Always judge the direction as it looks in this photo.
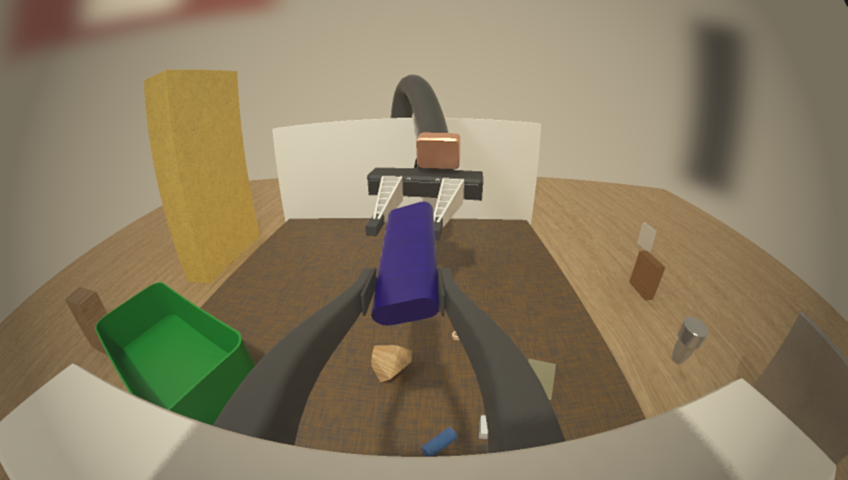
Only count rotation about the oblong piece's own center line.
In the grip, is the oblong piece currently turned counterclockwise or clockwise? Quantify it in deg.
Counterclockwise, 17°

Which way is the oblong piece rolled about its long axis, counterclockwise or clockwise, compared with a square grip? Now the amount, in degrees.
Counterclockwise, 17°
